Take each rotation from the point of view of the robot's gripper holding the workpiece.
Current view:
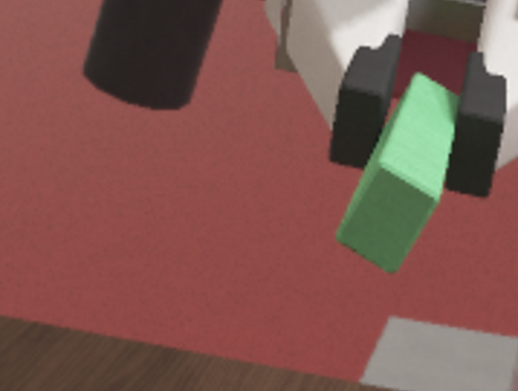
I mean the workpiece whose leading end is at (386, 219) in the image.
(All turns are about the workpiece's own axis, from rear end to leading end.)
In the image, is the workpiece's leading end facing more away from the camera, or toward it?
Toward
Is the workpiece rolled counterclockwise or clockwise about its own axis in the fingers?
Counterclockwise
